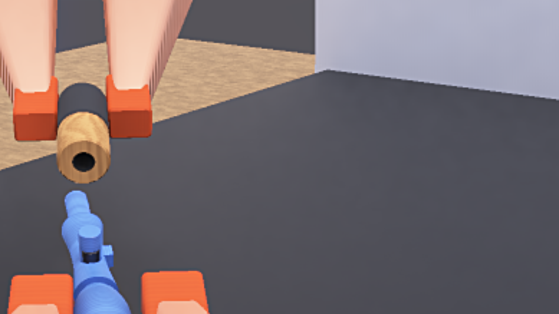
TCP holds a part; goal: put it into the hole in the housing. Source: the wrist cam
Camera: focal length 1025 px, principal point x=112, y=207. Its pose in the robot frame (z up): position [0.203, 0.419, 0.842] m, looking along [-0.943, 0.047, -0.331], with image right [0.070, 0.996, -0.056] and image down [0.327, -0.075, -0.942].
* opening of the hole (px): x=83, y=162
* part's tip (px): x=75, y=199
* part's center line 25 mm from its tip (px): x=95, y=288
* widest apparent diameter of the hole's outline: 23 px
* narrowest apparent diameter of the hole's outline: 20 px
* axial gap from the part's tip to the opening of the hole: 17 mm
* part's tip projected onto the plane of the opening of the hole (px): x=75, y=147
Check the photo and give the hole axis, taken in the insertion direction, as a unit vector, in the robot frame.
[-0.96, 0.05, 0.26]
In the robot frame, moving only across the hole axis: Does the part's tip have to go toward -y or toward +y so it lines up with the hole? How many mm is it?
+y, 1 mm
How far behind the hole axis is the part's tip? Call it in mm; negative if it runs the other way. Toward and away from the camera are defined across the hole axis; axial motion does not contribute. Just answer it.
-3
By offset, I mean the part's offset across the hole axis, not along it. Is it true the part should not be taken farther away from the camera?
No
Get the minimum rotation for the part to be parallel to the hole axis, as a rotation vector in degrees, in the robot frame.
[-2, 0, -6]
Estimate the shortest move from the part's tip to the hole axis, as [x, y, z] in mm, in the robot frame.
[-0.8, 1.4, -3.1]
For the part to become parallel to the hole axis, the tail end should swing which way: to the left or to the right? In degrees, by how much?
left, 6°
